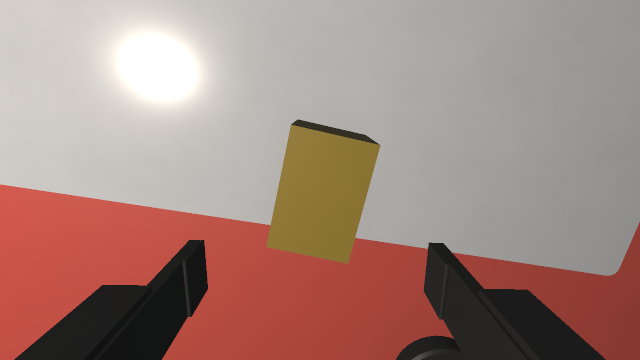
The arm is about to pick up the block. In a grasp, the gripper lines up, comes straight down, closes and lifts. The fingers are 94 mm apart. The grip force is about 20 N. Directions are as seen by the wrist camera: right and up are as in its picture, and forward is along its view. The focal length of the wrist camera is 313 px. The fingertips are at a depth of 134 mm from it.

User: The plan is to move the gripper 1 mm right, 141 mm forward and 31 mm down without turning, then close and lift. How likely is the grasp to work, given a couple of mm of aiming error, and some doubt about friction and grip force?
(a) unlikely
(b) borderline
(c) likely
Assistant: a

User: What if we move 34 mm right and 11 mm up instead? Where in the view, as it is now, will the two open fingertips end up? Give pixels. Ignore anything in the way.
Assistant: (286, 239) and (505, 241)

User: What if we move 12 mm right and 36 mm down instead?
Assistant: (235, 348) and (454, 350)

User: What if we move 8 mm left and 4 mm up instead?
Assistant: (187, 254) and (406, 257)

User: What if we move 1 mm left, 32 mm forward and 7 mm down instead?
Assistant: (226, 261) and (404, 263)
